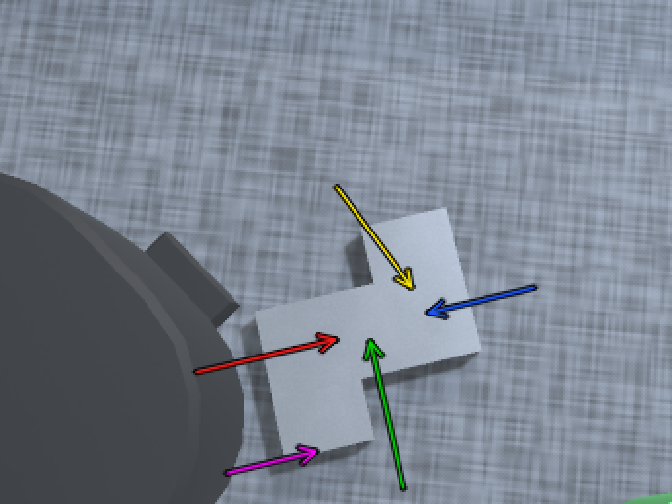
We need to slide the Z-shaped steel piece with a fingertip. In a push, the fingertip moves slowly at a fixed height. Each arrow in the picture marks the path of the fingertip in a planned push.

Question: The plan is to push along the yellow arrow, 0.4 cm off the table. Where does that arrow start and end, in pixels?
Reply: From (336, 187) to (411, 286)

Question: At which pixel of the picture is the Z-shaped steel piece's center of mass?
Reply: (368, 332)

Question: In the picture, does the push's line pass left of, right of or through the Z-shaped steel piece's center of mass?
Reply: Right of it

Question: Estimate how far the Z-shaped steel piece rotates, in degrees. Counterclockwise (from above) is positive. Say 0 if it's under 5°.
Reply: -27
